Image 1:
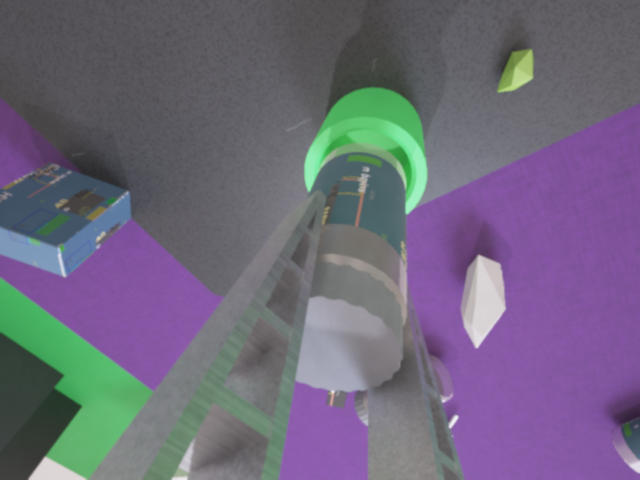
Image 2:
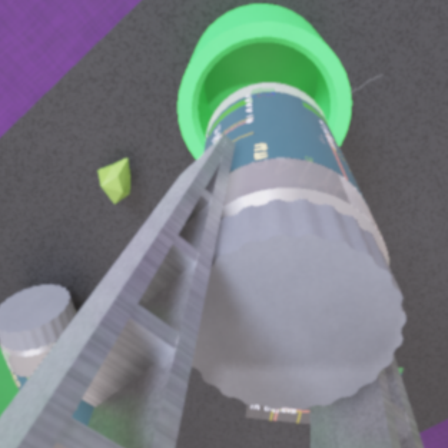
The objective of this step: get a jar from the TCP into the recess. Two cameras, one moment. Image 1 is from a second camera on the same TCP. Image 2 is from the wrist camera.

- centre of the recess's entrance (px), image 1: (363, 177)
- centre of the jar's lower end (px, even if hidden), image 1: (360, 183)
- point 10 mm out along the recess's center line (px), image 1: (361, 187)
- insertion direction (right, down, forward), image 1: [0.19, -0.59, 0.78]
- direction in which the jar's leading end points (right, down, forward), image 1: [0.19, -0.59, 0.78]
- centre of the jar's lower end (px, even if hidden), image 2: (267, 142)
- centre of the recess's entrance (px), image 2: (264, 112)
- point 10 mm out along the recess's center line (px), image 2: (265, 121)
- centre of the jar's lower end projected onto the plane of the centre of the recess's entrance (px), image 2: (265, 126)
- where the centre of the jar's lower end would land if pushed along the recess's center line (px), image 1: (364, 168)

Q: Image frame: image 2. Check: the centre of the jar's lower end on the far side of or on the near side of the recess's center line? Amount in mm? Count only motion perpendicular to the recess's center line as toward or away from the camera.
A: far side, 5.3 mm
